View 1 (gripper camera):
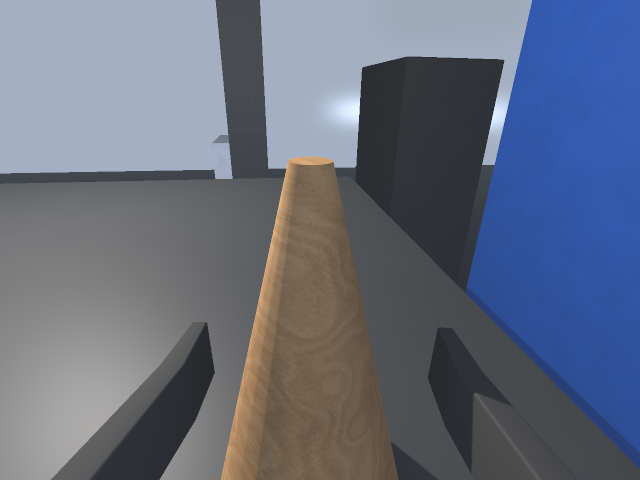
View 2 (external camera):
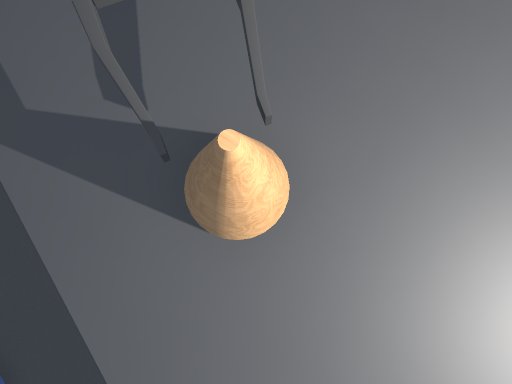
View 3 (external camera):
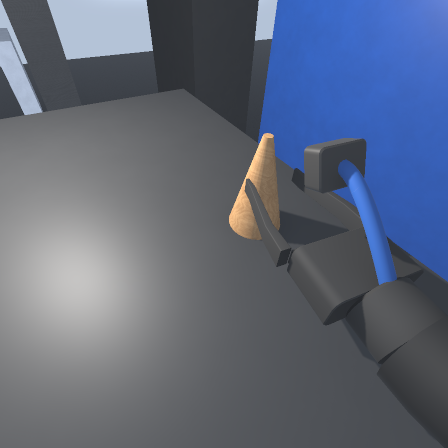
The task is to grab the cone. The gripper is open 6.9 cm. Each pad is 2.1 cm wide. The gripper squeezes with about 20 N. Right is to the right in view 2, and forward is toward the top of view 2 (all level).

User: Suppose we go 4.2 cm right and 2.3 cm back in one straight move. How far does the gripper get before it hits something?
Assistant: About 2.6 cm
